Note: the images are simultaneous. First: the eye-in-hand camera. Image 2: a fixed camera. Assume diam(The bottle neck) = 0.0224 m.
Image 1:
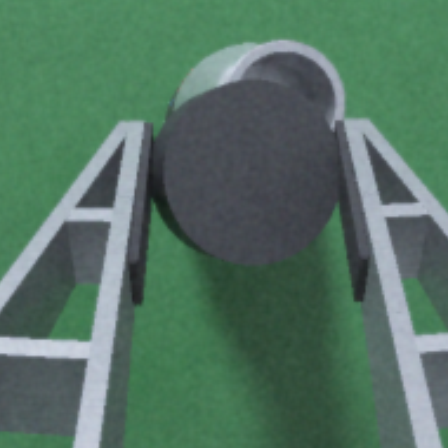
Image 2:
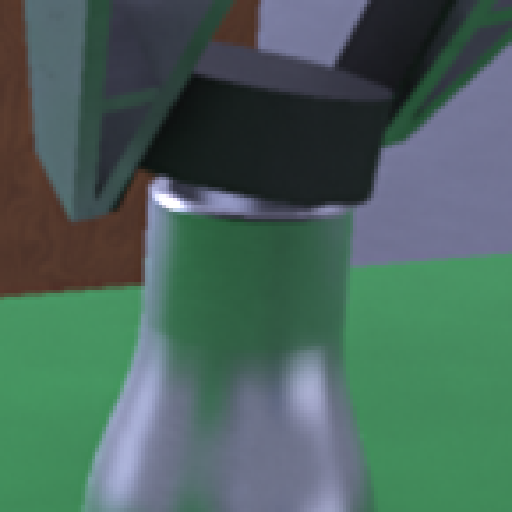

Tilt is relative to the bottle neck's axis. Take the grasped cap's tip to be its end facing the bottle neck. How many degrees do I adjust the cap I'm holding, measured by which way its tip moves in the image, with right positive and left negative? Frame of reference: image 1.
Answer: 8.9°
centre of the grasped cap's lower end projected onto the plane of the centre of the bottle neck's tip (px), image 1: (228, 173)
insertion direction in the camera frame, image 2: [-0.04, 0.97, 0.24]
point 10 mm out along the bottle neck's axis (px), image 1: (298, 96)
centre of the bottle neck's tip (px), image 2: (252, 191)
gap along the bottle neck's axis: 6.3 mm
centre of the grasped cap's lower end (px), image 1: (234, 173)
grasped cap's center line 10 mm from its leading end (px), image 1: (253, 172)
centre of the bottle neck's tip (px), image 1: (285, 102)
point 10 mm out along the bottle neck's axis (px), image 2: (258, 102)

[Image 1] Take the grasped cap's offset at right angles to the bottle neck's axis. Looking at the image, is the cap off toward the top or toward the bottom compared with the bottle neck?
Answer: It's off toward the bottom of the image.

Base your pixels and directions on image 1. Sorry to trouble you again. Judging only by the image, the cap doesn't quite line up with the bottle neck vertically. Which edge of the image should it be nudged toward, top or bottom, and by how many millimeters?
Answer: Top, 12.5 mm
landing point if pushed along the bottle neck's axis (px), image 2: (229, 228)
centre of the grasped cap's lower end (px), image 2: (233, 171)
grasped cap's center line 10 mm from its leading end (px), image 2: (252, 78)
